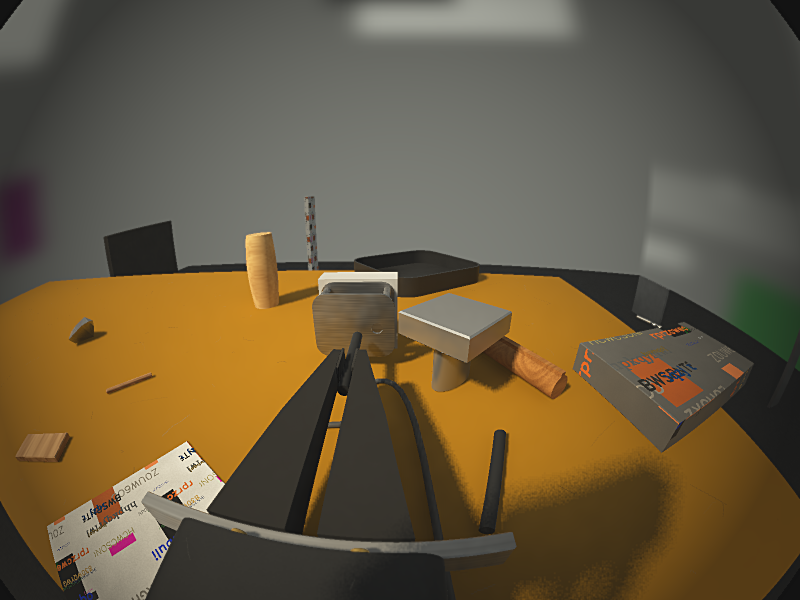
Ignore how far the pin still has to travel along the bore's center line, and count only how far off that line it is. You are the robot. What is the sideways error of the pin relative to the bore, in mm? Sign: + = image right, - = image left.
-12.1 mm
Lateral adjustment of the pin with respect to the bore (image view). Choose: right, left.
Right
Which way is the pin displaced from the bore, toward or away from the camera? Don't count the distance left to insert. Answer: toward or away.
away
